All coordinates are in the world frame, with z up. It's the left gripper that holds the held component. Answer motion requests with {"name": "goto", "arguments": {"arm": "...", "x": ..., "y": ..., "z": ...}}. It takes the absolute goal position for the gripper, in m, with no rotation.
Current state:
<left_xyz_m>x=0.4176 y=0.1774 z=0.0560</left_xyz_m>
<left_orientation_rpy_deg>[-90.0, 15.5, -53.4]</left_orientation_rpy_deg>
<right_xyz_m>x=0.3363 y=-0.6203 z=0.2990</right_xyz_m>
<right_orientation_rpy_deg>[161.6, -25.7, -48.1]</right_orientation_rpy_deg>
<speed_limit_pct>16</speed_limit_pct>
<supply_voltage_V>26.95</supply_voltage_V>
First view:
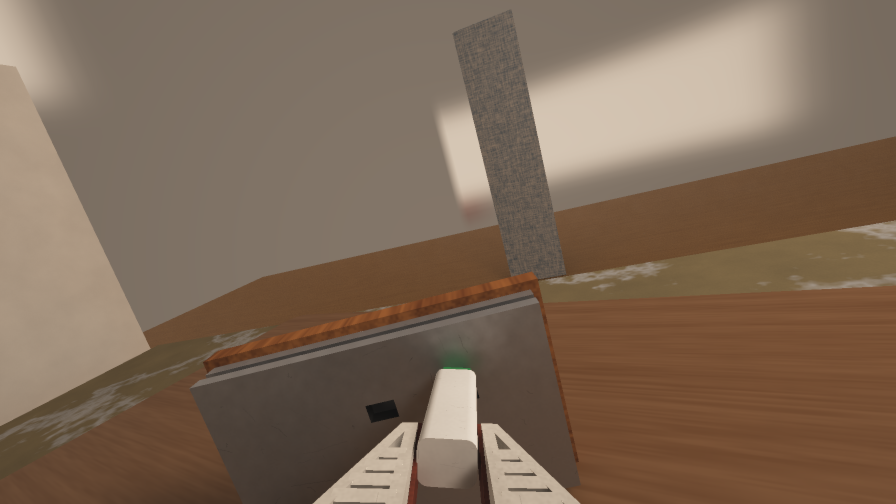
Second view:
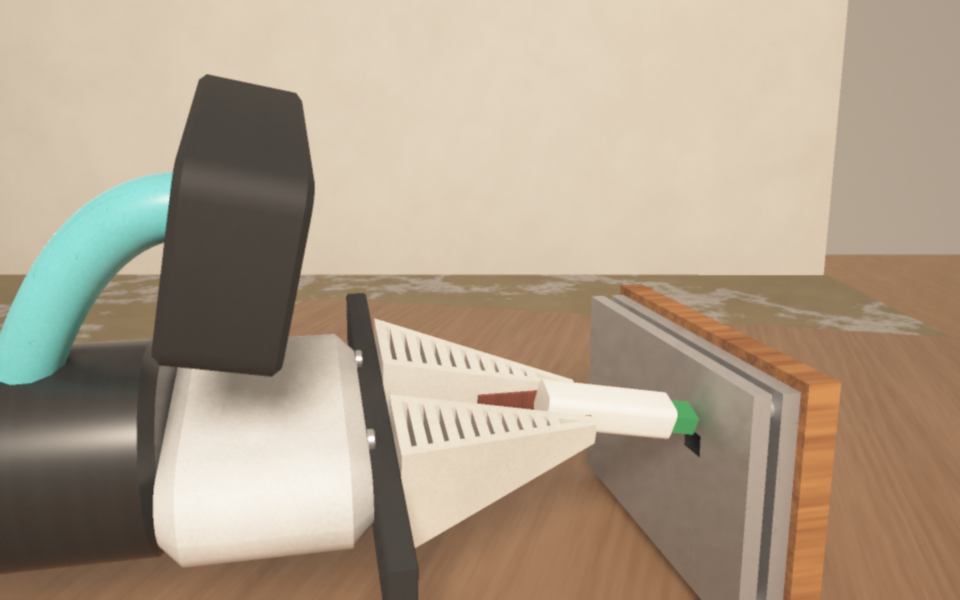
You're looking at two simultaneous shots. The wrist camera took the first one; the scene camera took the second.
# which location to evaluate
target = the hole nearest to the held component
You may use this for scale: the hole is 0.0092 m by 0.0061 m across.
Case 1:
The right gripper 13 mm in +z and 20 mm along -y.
{"name": "goto", "arguments": {"arm": "right", "x": 0.3363, "y": -0.6403, "z": 0.3120}}

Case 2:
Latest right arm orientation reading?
[161.6, -25.7, -48.1]
